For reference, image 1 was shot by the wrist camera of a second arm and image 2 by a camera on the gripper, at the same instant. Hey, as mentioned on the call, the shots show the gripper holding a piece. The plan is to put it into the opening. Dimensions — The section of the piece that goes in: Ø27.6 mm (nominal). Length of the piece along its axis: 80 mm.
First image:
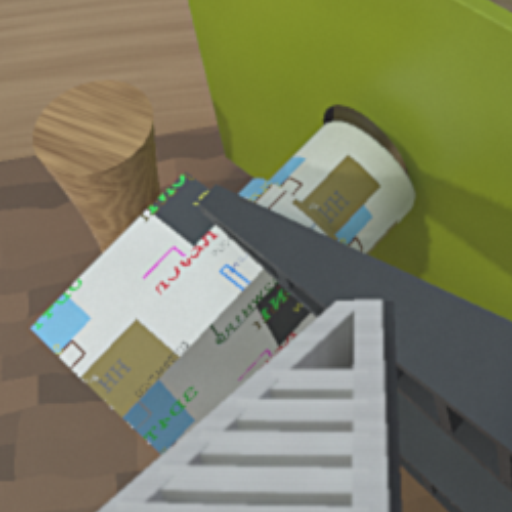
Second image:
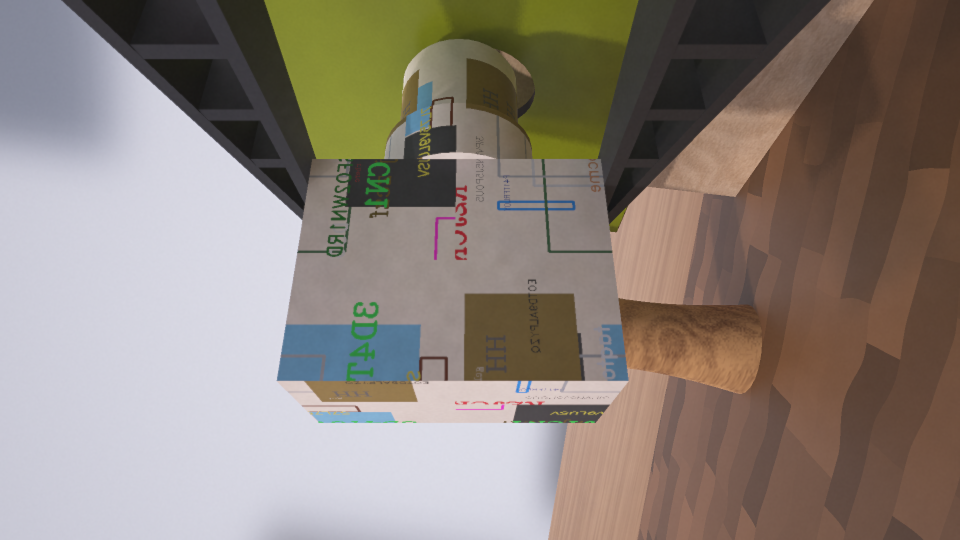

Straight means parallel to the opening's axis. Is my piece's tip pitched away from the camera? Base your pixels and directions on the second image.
Yes.

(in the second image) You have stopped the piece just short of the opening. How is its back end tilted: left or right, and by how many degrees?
Right, 8°

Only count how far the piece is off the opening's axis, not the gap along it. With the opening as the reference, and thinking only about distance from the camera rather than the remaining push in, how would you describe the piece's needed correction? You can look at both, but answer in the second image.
Further from the camera

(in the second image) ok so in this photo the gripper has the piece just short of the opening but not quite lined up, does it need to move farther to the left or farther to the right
farther to the right
